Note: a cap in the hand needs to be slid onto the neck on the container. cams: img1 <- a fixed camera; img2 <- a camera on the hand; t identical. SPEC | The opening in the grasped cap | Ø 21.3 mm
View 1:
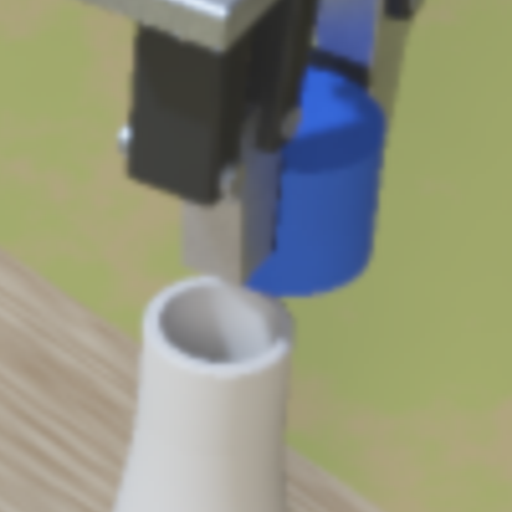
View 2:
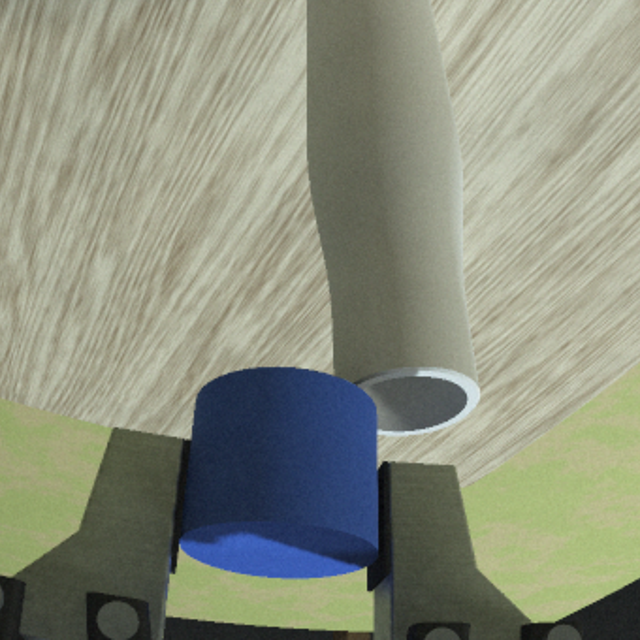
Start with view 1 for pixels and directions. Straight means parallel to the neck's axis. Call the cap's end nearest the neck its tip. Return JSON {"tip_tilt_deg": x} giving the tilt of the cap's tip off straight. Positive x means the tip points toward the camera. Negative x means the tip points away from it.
{"tip_tilt_deg": 3}
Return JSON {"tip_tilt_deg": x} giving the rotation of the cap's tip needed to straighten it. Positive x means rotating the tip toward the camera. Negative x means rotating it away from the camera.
{"tip_tilt_deg": -3}
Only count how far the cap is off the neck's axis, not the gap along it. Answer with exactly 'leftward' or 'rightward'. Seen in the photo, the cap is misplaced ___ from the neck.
rightward
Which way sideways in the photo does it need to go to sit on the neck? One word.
left
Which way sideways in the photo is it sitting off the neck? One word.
right
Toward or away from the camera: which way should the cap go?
Toward the camera
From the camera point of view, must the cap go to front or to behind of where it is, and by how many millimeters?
To front, 16 mm
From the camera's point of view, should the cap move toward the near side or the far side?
Toward the near side.
